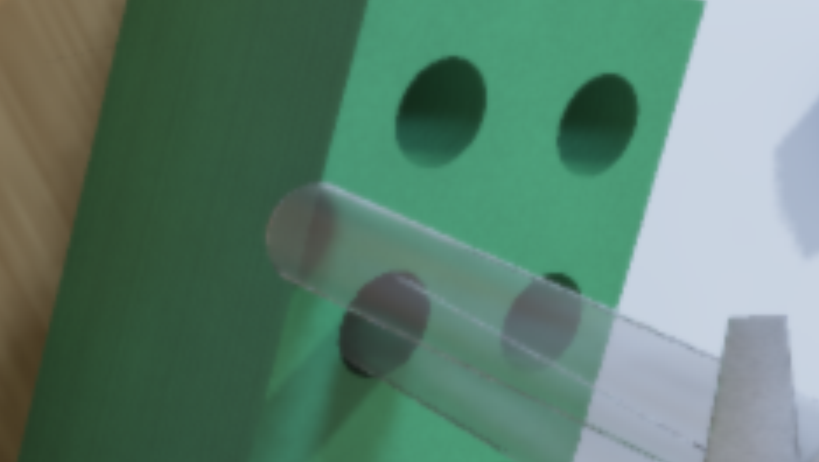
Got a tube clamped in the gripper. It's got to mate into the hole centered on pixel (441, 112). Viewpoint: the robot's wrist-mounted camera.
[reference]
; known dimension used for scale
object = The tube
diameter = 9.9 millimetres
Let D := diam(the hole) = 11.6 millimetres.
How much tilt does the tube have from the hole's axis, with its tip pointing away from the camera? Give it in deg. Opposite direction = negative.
+3
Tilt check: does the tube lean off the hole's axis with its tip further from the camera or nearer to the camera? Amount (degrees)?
further, 3 degrees
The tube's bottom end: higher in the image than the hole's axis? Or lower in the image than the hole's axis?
lower
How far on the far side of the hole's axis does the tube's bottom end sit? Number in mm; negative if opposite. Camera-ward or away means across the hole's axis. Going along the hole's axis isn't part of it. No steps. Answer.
-9
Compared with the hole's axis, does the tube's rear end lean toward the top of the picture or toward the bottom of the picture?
up
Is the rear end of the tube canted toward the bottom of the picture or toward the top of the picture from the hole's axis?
up
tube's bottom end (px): (305, 230)
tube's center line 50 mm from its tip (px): (668, 399)
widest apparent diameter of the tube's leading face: 94 px
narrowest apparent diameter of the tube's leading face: 72 px
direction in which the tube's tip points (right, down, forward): [-0.72, -0.29, 0.63]
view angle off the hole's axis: 45 degrees
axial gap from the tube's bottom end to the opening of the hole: 1 mm
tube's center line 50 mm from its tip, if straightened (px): (673, 439)
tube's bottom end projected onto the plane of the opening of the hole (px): (302, 228)
